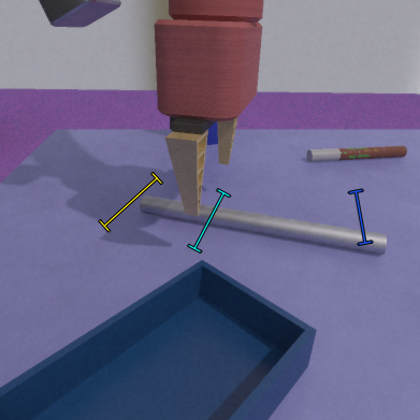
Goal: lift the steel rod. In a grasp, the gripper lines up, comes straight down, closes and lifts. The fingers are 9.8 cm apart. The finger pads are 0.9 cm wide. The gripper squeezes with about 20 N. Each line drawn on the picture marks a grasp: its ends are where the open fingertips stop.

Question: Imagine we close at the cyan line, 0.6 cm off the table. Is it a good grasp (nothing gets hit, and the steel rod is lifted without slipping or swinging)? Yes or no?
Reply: Yes
